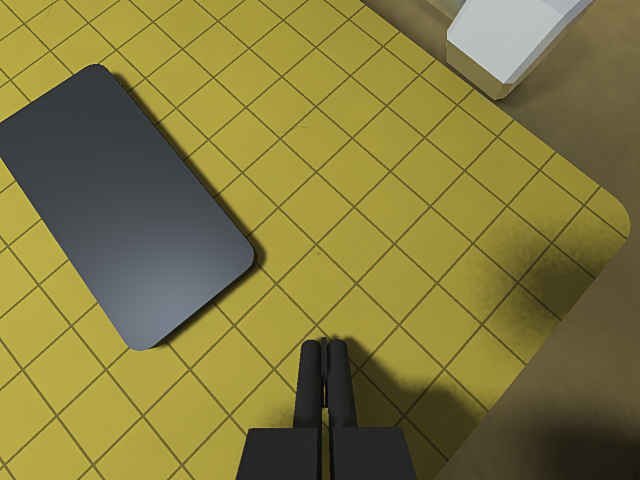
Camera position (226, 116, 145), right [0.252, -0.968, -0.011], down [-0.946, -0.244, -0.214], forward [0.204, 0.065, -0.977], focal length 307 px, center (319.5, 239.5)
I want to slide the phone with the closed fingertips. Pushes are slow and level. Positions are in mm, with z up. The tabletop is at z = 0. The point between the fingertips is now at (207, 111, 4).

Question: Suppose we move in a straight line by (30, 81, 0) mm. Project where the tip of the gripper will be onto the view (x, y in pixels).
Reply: (174, 243)

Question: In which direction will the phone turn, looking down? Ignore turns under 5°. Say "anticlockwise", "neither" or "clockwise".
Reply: neither
